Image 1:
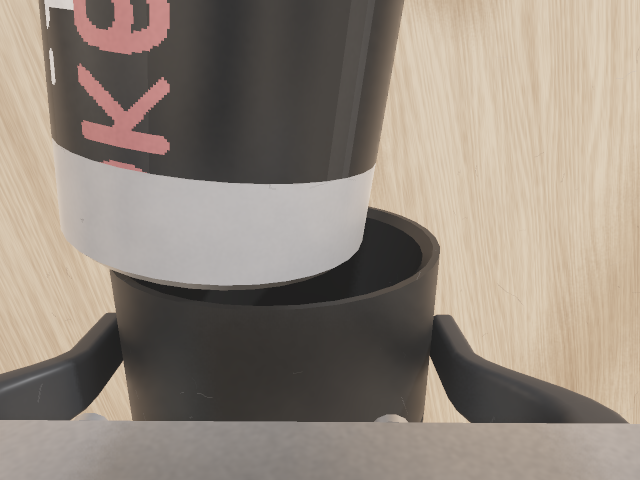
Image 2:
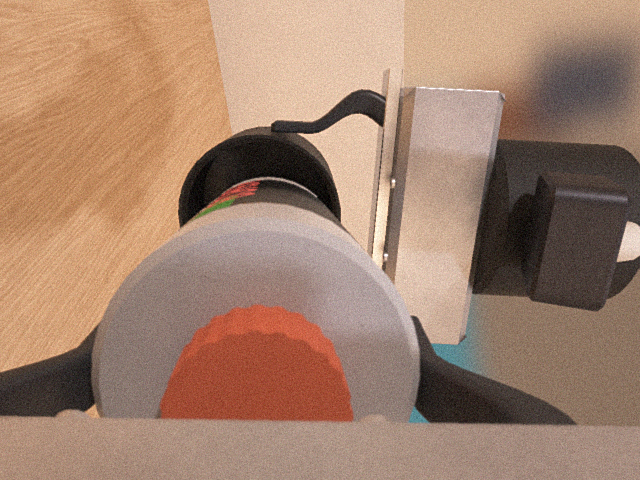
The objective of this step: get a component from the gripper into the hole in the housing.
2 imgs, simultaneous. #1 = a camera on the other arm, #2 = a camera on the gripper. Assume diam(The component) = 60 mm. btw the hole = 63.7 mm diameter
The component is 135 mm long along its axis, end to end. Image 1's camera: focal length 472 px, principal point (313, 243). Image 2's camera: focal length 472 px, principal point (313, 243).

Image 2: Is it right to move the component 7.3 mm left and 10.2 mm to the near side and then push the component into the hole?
Not yet. Tilt the component's back end 7° to the far side, pivoting on its leading end. Then make that move, and push it straight in.
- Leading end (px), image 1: (220, 225)
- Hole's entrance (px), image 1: (277, 236)
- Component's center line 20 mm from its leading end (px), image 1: (225, 130)
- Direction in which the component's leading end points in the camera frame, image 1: [-0.12, 0.91, 0.39]
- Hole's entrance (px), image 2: (259, 217)
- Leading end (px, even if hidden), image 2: (268, 246)
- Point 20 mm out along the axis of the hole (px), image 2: (255, 230)
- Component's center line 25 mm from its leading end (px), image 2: (267, 259)
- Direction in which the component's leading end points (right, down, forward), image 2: [-0.08, -0.20, 0.98]
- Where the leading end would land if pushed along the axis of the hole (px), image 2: (269, 243)
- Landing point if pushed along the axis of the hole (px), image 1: (221, 242)

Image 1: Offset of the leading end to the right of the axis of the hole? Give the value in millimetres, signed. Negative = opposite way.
-12.2

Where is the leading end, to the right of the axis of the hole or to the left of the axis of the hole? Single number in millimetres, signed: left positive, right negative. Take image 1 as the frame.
12.2

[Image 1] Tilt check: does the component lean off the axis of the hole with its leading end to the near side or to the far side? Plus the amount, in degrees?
Far side, 4°
